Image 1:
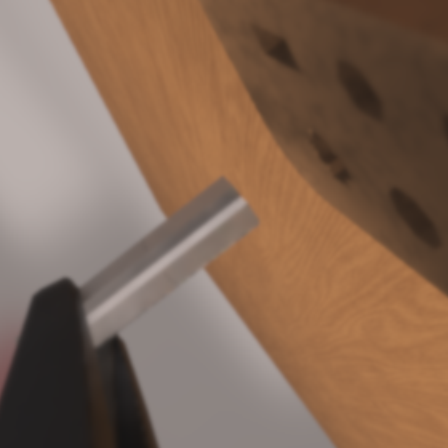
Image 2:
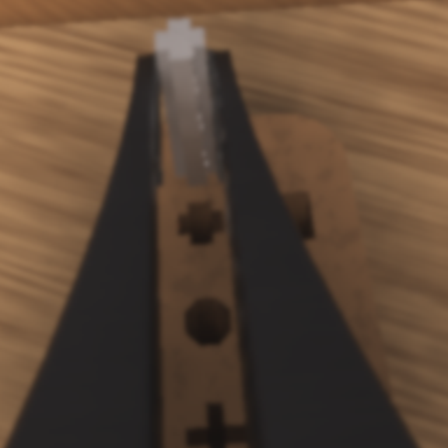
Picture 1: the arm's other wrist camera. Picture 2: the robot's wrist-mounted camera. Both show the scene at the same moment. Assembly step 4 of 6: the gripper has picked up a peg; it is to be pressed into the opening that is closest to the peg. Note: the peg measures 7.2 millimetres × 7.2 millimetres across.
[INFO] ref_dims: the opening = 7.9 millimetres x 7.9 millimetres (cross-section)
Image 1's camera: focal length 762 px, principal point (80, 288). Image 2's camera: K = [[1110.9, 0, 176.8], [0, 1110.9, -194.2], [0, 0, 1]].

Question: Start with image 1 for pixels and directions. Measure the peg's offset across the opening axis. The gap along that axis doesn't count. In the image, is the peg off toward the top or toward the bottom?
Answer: Top
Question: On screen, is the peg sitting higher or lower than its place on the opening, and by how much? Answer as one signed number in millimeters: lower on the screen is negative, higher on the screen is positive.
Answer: +2.4 mm
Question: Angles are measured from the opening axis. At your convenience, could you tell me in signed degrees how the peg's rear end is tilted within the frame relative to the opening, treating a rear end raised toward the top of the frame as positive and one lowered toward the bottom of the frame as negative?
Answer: -2°
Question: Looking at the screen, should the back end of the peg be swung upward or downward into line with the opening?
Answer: upward
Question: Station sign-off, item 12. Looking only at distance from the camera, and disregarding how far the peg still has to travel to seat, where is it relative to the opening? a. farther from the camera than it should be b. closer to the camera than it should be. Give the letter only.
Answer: a
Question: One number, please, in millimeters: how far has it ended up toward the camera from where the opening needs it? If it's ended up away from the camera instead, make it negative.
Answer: -3.4 mm
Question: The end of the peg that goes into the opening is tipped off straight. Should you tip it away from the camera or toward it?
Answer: away
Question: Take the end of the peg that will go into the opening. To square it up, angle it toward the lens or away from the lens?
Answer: Away from the lens
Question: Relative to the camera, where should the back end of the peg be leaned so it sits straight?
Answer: Toward the camera
